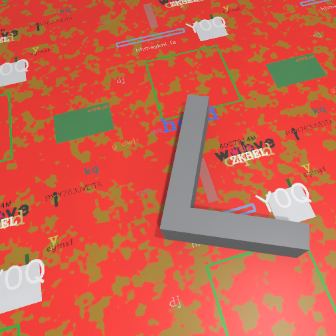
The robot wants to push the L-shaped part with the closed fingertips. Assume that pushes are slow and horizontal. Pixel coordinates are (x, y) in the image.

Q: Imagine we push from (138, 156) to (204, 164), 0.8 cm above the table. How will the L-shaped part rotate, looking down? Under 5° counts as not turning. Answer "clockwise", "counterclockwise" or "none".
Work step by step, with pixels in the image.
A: In the image, it goes mostly right.
The center of mass is at (210, 191).
The push's line passes above the center of mass.
Pushing right, above the center of mass, turns it clockwise.
Answer: clockwise
